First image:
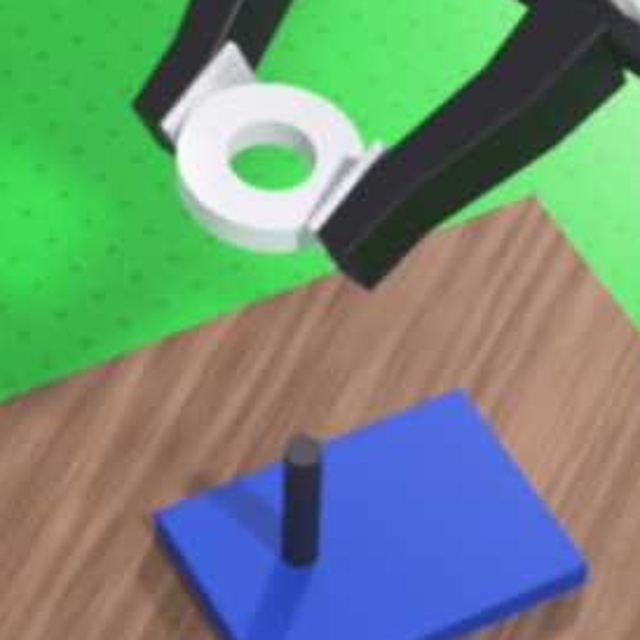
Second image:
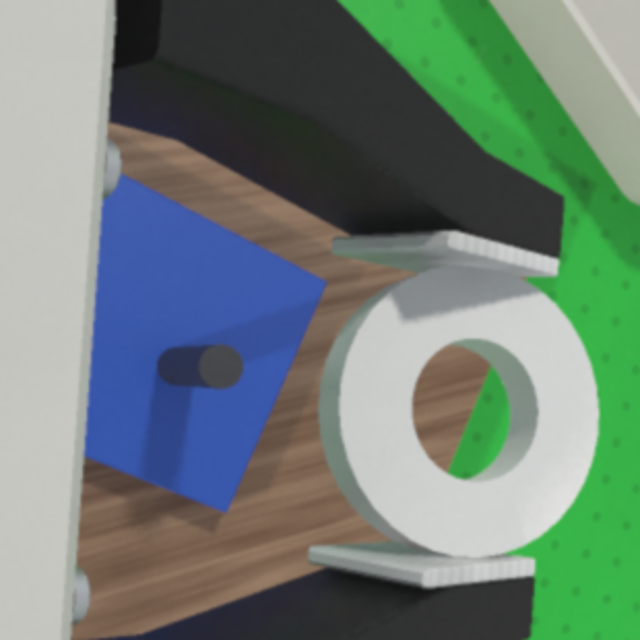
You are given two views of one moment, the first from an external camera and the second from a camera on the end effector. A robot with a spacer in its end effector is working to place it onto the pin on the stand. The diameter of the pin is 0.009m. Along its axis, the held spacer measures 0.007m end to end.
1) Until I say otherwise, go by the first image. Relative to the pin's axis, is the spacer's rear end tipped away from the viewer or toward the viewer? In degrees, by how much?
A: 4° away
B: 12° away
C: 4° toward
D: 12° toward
C
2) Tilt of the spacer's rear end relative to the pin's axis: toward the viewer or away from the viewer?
Toward
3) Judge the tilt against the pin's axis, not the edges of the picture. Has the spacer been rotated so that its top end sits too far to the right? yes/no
yes
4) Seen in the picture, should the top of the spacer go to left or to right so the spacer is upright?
left
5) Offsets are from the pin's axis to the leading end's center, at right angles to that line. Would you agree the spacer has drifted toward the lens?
Yes
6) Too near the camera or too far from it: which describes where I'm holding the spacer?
Too near the camera.
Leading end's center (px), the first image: (268, 179)
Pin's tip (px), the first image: (303, 450)
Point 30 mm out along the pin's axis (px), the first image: (306, 365)
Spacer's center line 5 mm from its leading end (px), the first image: (270, 163)
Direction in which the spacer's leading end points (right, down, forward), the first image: [-0.10, 0.50, 0.86]
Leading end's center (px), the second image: (450, 413)
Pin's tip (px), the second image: (221, 366)
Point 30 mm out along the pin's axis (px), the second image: (266, 366)
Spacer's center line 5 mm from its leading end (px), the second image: (468, 411)
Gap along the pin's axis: 90.5 mm
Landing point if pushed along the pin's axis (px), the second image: (254, 396)
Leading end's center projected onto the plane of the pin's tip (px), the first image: (264, 455)
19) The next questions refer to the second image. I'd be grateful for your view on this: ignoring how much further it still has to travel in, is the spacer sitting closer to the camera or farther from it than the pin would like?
farther
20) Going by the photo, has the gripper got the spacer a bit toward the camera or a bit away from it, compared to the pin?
A bit away from the camera, 7.0 mm.
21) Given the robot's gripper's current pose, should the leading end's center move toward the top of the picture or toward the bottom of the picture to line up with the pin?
Up
